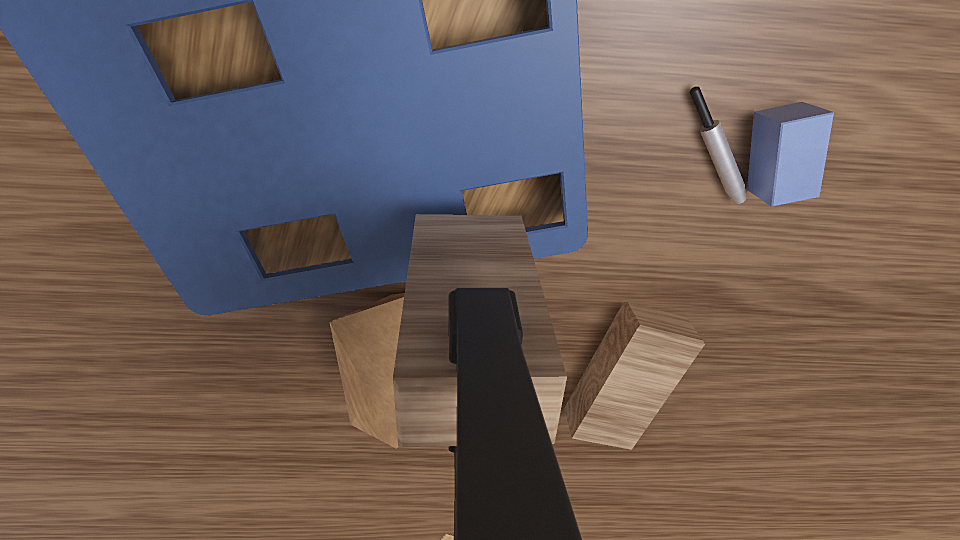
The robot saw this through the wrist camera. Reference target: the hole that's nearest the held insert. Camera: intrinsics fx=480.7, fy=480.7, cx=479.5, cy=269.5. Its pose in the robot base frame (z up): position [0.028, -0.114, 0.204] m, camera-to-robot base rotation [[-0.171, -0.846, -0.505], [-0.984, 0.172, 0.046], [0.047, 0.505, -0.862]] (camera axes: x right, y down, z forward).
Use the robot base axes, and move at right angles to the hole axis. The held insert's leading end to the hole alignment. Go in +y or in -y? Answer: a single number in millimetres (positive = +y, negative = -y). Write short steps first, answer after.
Move right ≈ 19.6 mm, along [-0.01, -1.00, 0.00]
Move away from the camera ≈ -1.5 mm, along [-1.00, 0.01, -0.07]
y: 19.6 × -1.0 + -1.5 × 0.01 = -19.6 mm
So: -19.6
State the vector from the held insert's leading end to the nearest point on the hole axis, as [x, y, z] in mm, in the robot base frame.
[1.3, -19.6, 0.1]
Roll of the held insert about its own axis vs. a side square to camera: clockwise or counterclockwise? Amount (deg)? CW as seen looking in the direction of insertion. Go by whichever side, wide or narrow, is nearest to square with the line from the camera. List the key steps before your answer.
Across its leading end, its midline runs from (420, 240) to (515, 241)
Square to the camera, that would run from (420, 243) to (515, 237)
So it's rolled about 5° clockwise
So: clockwise, 5°
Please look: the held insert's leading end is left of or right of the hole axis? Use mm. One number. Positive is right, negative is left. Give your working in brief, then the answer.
Leading end at (468, 240), hole at (515, 209)
Gap along the axis ≈ 15.1 mm
Pushed straight in, it lands at (466, 221)
Its miss has a component of 49.8 px left
Scale that way ≈ 2.54 px/mm
Offset = 49.8 / 2.54 = 19.6 mm
So: -19.6
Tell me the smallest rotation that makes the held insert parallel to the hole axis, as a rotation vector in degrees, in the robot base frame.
[0, -2, 0]
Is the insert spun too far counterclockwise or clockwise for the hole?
Clockwise
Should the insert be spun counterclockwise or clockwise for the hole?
Counterclockwise
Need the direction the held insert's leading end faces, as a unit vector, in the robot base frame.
[0.03, 0.00, -1.00]
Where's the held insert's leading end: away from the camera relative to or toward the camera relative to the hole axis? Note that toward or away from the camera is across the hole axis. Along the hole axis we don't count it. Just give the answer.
away
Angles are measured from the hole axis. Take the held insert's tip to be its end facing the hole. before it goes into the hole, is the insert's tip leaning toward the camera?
no
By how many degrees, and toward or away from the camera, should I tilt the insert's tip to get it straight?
2 degrees, toward the camera.
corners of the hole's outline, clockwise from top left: (461, 191), (561, 173), (565, 226), (472, 242)
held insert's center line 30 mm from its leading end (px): (470, 286)
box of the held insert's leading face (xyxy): [419, 215, 517, 264]
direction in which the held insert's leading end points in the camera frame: [-0.05, -0.53, 0.84]
